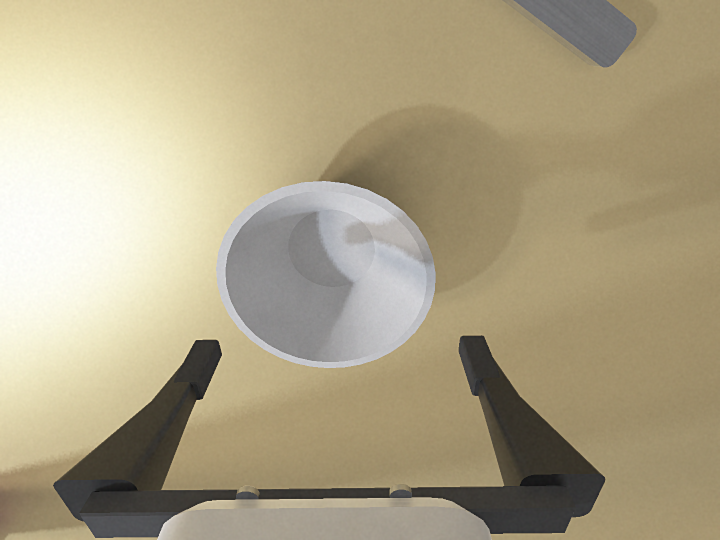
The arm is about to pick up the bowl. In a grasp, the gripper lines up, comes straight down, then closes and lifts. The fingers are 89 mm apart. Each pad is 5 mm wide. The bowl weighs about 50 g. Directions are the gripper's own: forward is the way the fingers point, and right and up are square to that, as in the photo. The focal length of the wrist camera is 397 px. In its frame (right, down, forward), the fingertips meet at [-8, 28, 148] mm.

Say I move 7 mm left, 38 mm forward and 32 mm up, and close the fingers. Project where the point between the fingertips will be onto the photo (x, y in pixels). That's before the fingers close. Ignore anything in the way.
[323, 225]

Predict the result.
It's held firmly, and lifts cleanly.

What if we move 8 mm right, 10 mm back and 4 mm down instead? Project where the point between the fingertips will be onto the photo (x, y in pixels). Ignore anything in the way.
[361, 373]

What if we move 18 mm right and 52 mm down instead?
[385, 436]

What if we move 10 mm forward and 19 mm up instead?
[338, 289]

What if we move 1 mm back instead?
[339, 347]

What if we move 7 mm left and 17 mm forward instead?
[325, 318]

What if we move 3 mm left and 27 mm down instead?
[336, 397]

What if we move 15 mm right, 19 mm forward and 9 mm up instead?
[378, 296]
